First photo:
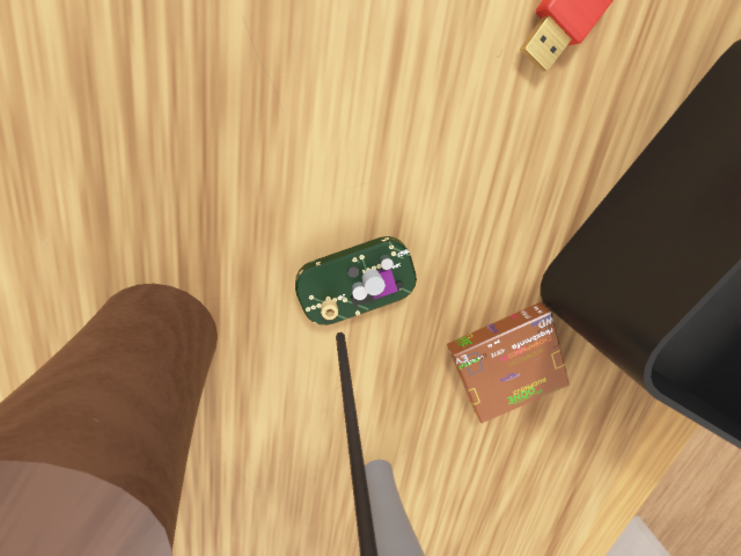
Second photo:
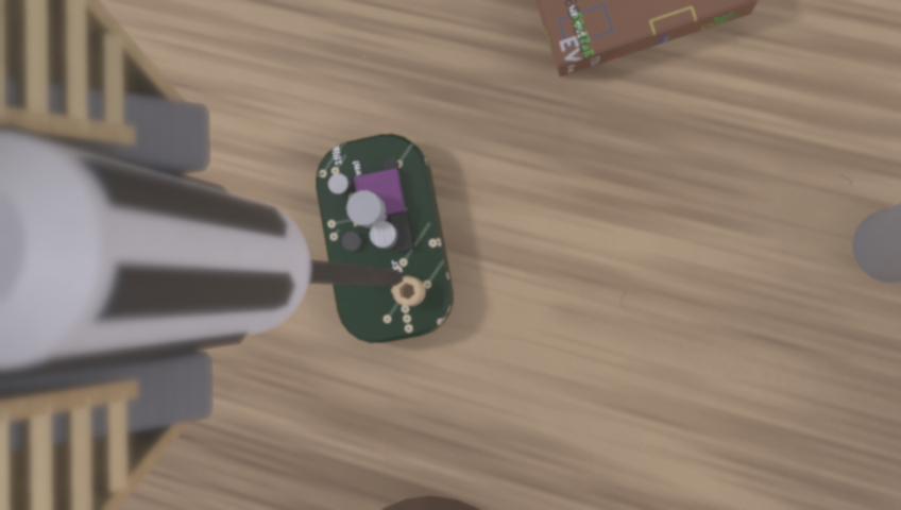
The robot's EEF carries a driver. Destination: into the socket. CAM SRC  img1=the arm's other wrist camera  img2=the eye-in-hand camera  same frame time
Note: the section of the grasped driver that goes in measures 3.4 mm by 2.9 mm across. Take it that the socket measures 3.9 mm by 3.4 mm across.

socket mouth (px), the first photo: [329, 312]
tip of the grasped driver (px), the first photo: [340, 335]
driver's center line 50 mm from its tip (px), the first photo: [354, 441]
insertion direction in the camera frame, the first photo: [-0.14, -0.41, 0.90]
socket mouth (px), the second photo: [406, 291]
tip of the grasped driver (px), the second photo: [396, 277]
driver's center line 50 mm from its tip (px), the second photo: [330, 273]
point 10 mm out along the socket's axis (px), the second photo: [397, 289]
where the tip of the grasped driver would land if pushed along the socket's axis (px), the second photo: [411, 280]
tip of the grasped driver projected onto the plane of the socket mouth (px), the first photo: [336, 313]
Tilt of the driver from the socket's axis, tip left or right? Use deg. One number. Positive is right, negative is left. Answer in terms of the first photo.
1
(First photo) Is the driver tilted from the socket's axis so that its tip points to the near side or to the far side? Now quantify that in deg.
0 degrees
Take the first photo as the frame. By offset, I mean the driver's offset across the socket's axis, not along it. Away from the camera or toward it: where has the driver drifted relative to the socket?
Away from it
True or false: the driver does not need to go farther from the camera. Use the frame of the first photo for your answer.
True
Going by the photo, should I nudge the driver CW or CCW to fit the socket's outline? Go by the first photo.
Nudge it 10° CCW.
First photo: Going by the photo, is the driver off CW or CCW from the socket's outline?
It's off 10° CW.
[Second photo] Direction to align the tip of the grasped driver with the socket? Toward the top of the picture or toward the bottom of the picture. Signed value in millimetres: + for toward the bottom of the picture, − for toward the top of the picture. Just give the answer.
2
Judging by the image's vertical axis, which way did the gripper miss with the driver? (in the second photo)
Up
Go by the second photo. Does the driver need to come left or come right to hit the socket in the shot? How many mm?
Left, 1 mm
